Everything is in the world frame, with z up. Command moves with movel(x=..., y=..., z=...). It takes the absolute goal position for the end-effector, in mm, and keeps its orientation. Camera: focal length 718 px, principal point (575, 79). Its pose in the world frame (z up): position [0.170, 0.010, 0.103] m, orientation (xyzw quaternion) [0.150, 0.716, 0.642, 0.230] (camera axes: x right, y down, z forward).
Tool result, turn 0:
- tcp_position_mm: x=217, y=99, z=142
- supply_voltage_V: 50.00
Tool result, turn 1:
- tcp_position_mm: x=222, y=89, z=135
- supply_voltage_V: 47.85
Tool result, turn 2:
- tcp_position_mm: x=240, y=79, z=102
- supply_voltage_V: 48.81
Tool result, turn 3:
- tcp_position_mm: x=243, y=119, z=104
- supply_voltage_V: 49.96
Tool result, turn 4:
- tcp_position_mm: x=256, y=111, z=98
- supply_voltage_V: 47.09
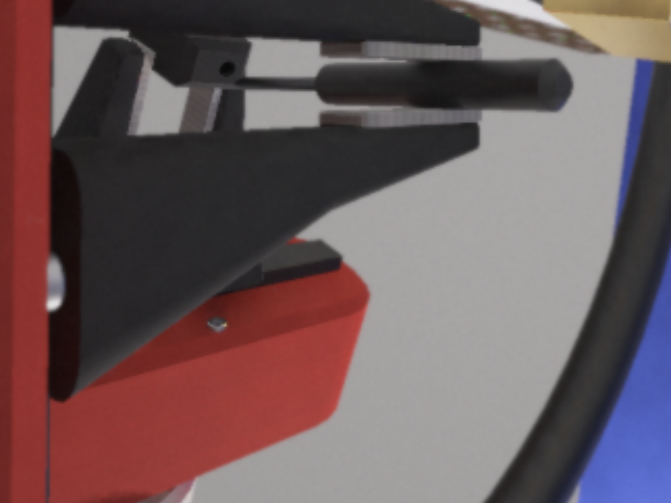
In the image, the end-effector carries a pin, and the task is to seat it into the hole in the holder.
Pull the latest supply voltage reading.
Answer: 47.09 V
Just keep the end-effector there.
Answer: movel(x=256, y=111, z=98)
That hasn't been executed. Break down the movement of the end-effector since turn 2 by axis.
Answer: x=16, y=32, z=-4
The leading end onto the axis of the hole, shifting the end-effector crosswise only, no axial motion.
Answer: movel(x=256, y=114, z=97)
